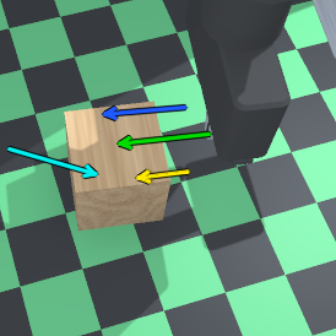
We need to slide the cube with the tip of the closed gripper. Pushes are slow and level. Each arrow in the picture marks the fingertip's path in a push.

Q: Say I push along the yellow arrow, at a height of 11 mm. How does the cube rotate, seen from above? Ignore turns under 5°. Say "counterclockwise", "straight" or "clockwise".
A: straight
